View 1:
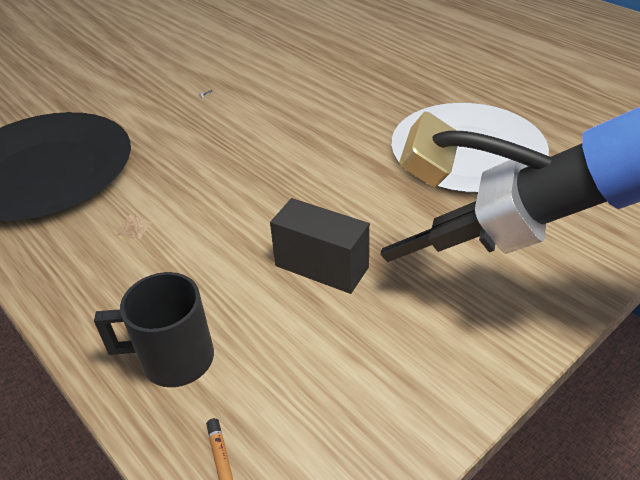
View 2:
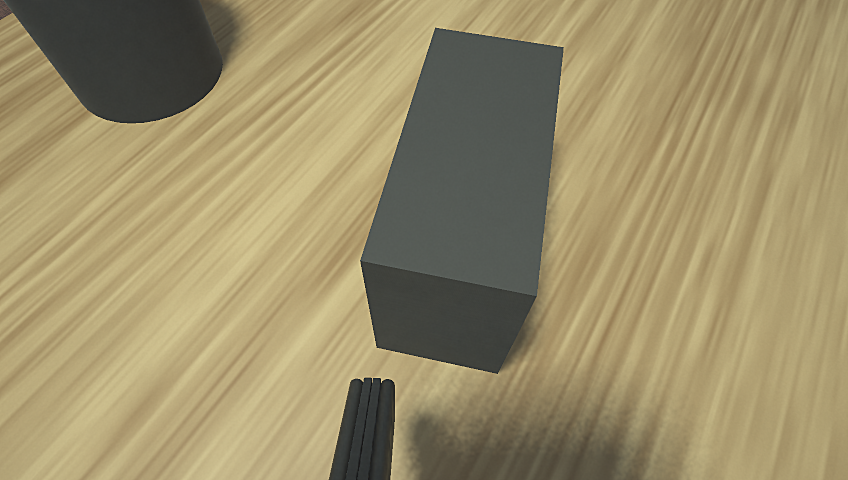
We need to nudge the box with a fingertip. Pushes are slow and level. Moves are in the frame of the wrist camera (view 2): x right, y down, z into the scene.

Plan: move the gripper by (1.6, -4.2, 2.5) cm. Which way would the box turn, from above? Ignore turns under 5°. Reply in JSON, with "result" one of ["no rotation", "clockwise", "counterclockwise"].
{"result": "no rotation"}

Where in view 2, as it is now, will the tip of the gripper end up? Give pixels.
(437, 225)

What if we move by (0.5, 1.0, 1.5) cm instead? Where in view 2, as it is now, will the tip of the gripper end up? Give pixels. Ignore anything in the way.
(399, 419)

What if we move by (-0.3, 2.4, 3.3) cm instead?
(373, 446)

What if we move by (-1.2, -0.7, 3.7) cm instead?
(346, 340)

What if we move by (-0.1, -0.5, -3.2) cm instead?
(346, 434)
